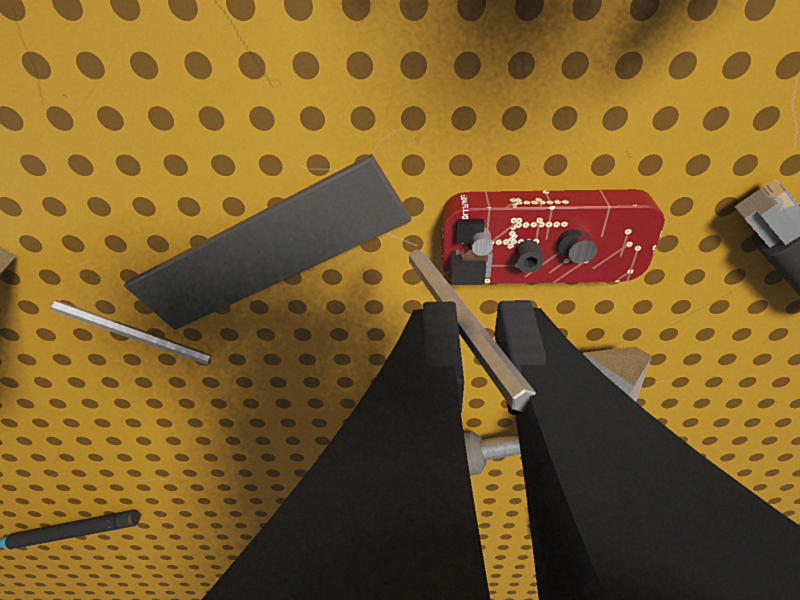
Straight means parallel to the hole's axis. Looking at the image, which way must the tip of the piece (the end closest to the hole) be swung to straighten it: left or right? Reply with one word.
right
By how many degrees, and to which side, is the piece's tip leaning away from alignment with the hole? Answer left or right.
18.3 degrees, left
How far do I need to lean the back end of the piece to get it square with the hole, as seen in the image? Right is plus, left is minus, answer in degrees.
-18.3°
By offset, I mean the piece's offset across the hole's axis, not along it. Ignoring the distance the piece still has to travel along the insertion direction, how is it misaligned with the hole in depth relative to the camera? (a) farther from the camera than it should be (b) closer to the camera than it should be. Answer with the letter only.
b
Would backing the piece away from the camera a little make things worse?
No
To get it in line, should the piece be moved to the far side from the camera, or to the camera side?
To the far side from the camera, 25.0 mm.
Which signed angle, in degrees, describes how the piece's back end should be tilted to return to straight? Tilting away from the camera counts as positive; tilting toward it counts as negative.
+9.1°
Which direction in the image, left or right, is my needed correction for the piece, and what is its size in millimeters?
Right, 27.7 mm
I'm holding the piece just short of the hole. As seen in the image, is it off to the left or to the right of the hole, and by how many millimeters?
To the left, 27.7 mm
